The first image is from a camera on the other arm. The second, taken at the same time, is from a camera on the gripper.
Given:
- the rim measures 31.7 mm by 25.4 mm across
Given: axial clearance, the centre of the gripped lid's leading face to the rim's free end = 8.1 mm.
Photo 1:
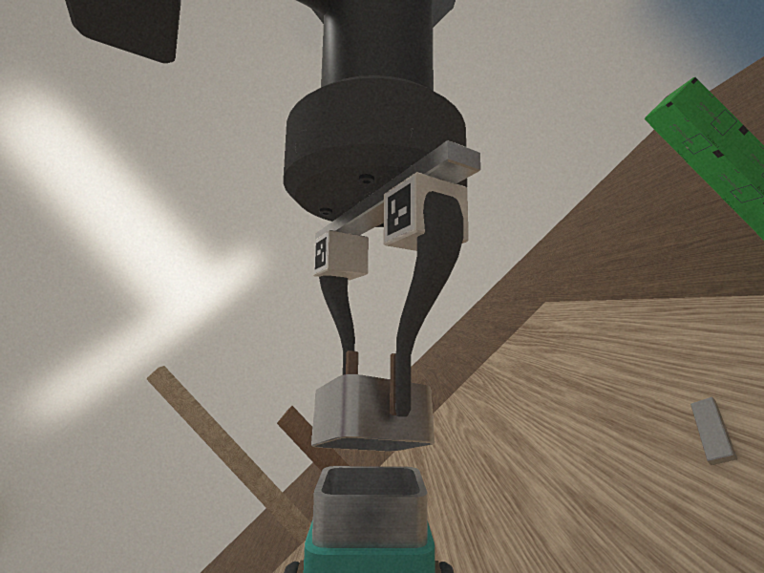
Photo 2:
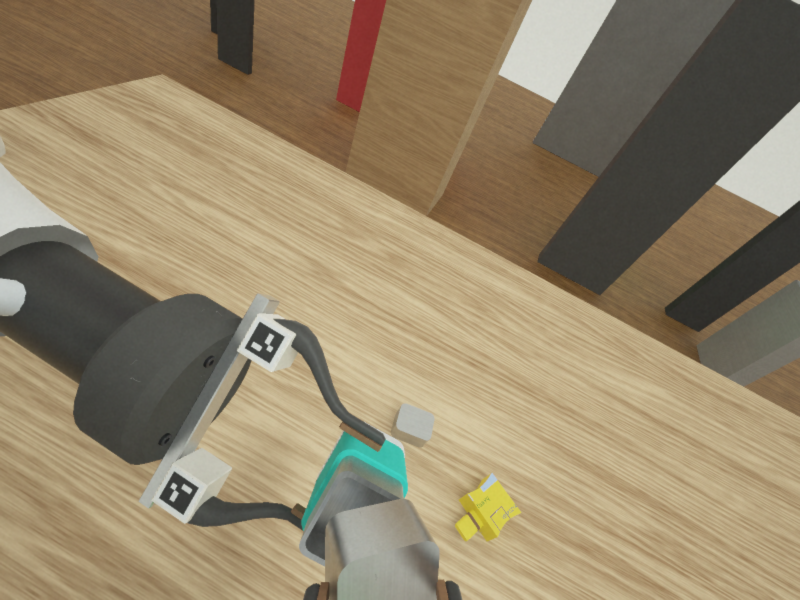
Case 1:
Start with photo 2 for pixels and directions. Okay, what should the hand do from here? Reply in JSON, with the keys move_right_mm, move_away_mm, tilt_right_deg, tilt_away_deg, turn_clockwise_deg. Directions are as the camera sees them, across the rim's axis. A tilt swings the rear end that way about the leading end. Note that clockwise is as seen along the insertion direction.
{"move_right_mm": -6.8, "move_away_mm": -3.3, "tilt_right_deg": -19, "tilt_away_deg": -8, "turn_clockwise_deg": 29}

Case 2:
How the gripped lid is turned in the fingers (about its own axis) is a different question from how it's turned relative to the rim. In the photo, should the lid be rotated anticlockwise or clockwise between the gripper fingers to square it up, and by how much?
It should be rotated 2° anticlockwise between the fingers.

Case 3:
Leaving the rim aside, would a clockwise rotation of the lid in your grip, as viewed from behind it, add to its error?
Yes
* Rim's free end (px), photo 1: [371, 480]
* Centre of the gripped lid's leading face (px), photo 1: [372, 445]
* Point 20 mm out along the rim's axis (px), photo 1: [372, 411]
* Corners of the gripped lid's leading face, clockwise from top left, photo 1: [306, 447], [342, 436], [441, 443], [394, 451]
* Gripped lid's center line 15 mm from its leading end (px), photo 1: [372, 398]
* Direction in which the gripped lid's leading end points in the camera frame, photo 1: [0.01, 0.87, -0.49]
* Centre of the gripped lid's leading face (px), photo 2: [370, 554]
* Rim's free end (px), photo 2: [352, 526]
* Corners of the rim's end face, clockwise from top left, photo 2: [342, 466], [408, 502], [361, 586], [294, 550]
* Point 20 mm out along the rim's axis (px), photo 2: [346, 569]
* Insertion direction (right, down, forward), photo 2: [-0.04, -0.01, 1.00]
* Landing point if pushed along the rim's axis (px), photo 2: [371, 538]
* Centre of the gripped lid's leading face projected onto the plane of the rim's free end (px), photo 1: [372, 471]

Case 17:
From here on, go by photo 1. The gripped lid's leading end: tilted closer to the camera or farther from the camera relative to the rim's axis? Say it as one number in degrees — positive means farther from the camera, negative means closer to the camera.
-21

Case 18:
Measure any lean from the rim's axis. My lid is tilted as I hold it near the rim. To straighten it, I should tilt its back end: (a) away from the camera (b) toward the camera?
b
